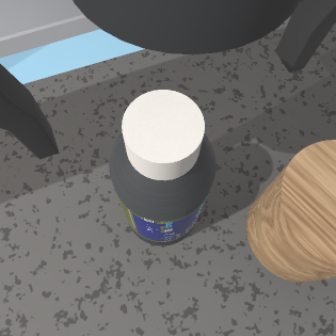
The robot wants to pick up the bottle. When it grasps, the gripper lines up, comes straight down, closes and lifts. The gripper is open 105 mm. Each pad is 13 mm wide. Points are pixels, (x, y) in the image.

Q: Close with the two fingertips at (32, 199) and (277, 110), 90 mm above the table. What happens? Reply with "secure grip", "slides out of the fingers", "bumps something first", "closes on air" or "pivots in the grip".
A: secure grip
